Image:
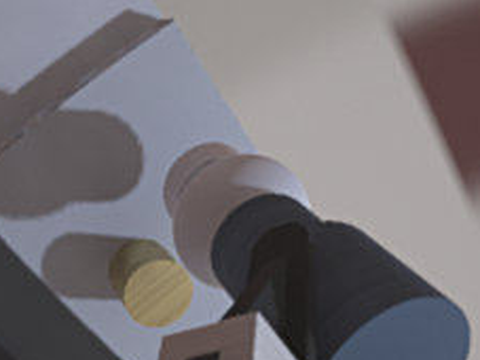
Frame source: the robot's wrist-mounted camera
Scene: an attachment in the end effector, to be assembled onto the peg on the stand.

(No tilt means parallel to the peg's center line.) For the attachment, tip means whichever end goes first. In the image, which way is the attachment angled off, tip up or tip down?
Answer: Tip up
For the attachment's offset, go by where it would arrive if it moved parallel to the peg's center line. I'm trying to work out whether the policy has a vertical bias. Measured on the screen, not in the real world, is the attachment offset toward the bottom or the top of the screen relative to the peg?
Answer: Top
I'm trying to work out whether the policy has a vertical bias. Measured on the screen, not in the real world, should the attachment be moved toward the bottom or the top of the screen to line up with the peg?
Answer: Bottom
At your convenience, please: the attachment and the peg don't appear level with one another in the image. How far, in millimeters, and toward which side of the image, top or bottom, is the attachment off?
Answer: Toward the top, 26.6 mm
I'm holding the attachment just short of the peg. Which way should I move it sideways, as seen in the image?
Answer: Left.
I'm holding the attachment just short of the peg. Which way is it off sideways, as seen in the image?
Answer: Right.
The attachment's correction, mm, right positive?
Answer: -14.0 mm
